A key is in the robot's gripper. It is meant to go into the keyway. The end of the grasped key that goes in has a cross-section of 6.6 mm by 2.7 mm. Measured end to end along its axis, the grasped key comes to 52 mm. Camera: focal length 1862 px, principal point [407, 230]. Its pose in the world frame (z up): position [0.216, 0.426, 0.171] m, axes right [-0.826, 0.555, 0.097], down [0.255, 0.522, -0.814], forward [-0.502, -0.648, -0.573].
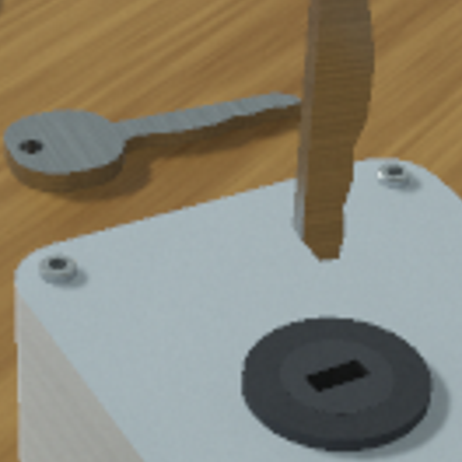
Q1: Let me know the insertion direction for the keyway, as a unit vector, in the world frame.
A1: [0.00, 0.00, -1.00]
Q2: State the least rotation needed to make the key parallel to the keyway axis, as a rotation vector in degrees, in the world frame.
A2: [0, 0, 0]
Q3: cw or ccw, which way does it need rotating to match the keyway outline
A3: ccw
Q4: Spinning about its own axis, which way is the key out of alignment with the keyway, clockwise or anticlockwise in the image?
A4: It's out clockwise.
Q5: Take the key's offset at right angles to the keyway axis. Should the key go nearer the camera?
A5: No
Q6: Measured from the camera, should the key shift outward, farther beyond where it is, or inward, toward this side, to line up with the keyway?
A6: Outward
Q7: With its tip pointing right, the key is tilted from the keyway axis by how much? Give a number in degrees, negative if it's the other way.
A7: 0
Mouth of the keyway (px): [337, 376]
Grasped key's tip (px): [325, 252]
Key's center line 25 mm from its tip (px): [343, 42]
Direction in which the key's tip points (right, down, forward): [-0.10, 0.81, 0.58]
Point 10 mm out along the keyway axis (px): [344, 303]
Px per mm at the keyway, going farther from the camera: 5.8
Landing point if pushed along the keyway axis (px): [313, 384]
